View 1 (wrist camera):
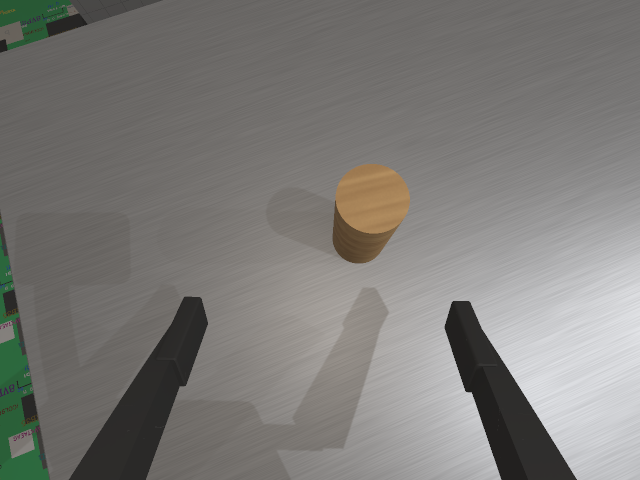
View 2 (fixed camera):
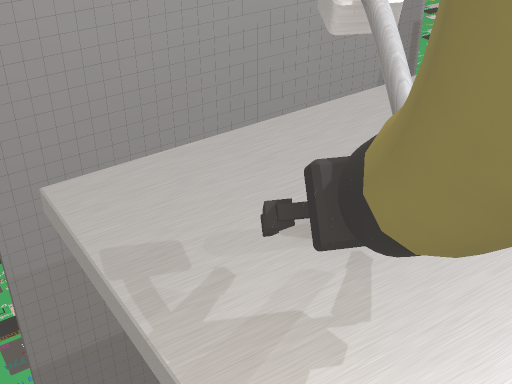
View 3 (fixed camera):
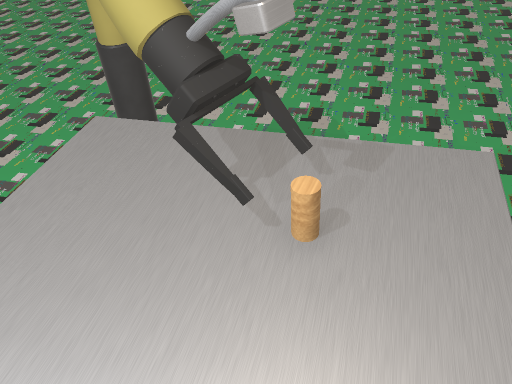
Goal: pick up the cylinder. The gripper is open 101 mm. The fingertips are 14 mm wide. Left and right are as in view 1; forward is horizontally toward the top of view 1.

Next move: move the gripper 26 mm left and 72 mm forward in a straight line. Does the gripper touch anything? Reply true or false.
true
